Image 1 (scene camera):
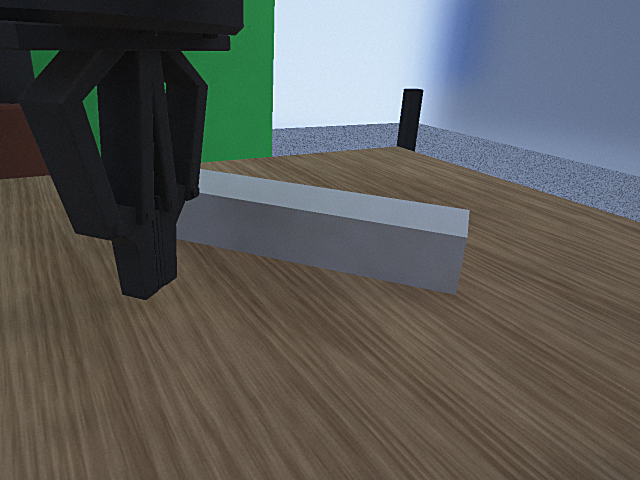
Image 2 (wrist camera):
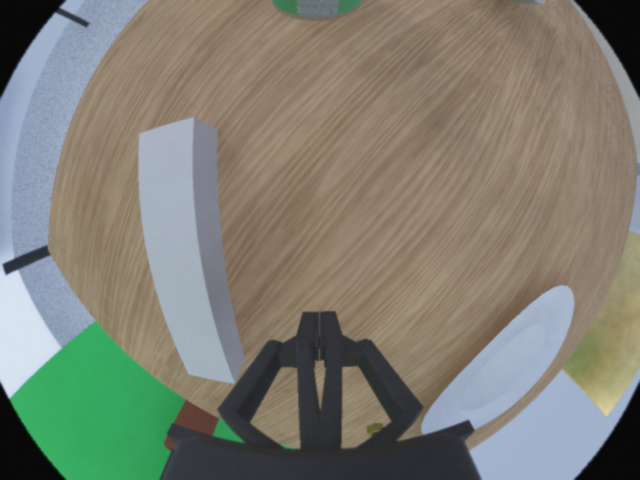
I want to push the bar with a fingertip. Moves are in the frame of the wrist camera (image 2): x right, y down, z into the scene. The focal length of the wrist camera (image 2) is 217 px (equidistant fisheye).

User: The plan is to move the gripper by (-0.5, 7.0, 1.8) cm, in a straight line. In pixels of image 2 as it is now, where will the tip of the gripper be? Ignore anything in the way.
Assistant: (312, 387)

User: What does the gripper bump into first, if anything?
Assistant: Nothing

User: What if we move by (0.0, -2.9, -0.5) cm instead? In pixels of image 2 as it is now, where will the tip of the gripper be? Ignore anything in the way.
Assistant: (319, 275)

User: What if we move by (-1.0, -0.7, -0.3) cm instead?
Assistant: (302, 309)
